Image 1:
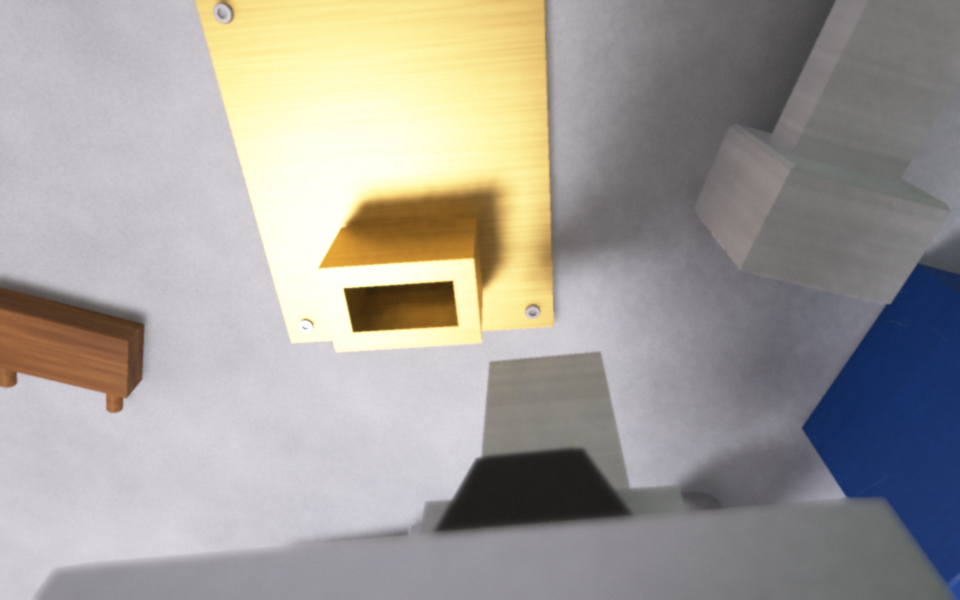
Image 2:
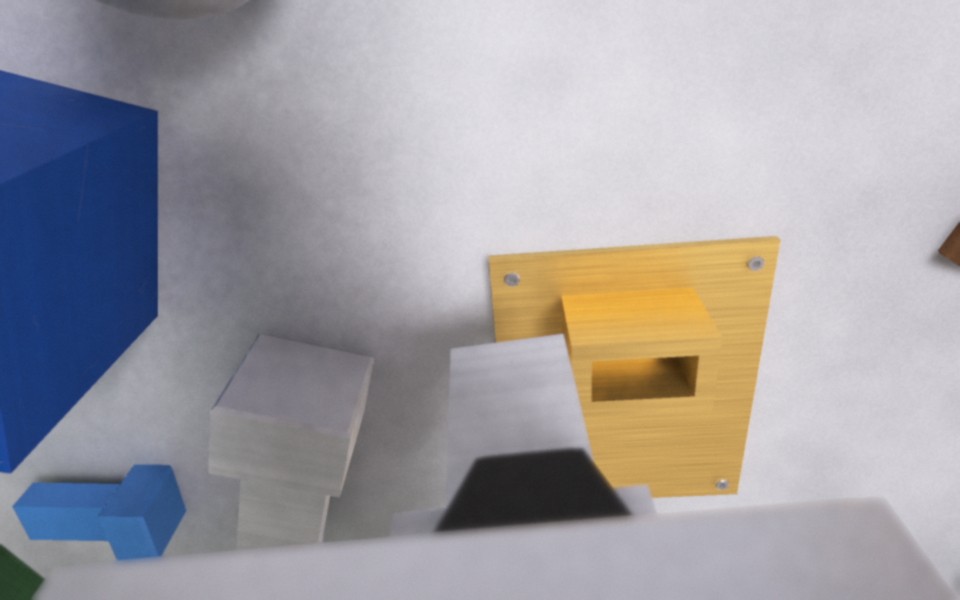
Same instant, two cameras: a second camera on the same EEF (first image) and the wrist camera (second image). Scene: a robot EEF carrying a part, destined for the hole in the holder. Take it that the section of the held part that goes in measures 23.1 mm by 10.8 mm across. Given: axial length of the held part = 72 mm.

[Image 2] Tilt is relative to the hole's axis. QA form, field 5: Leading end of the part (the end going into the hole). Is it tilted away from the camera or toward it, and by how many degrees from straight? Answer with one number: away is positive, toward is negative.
-3°
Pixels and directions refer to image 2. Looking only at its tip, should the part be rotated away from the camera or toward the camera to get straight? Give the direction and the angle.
Away from the camera, 3°
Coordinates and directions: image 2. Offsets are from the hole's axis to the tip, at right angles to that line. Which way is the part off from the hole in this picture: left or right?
left
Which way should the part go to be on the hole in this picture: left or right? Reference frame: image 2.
right
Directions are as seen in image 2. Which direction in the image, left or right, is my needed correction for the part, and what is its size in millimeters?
Right, 27.8 mm
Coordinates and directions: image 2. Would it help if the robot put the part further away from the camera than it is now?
Yes
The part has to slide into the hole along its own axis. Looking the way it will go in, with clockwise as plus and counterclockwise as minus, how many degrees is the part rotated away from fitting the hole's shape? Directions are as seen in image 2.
-4°
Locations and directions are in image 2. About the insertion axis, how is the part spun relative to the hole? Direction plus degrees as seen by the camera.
CCW 4°
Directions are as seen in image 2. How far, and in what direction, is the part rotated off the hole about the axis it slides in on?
4 degrees counterclockwise
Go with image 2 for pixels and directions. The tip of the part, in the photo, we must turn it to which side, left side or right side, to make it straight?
right
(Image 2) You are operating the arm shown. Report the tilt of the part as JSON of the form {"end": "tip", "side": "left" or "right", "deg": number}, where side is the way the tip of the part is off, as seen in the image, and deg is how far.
{"end": "tip", "side": "left", "deg": 2}
